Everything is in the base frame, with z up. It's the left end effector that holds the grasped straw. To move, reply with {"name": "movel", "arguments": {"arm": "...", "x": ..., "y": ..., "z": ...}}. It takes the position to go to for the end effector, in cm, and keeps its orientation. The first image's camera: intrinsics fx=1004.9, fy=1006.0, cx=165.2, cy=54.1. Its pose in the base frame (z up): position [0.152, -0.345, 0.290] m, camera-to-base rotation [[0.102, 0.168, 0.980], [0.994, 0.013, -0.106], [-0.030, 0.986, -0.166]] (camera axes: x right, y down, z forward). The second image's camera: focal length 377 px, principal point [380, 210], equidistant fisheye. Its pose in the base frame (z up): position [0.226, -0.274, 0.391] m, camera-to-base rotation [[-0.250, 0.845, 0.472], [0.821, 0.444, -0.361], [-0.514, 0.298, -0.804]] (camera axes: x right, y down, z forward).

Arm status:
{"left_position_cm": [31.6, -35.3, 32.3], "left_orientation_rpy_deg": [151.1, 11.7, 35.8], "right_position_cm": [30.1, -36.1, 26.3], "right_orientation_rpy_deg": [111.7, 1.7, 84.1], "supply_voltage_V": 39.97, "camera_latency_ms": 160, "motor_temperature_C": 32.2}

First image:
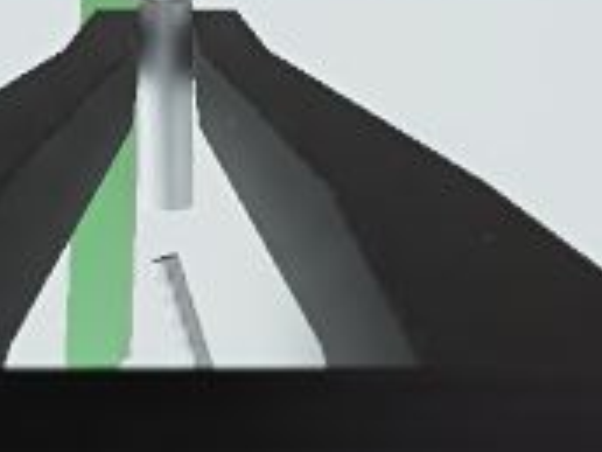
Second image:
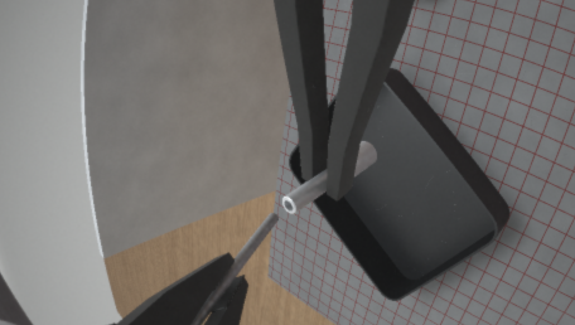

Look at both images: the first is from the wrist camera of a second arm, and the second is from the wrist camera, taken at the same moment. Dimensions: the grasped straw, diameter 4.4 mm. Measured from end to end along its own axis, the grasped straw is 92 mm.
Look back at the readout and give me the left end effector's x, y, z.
[31.6, -35.3, 32.3]

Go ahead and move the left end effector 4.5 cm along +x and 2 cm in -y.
{"name": "movel", "arguments": {"arm": "left", "x": 36.1, "y": -37.3, "z": 32.3}}
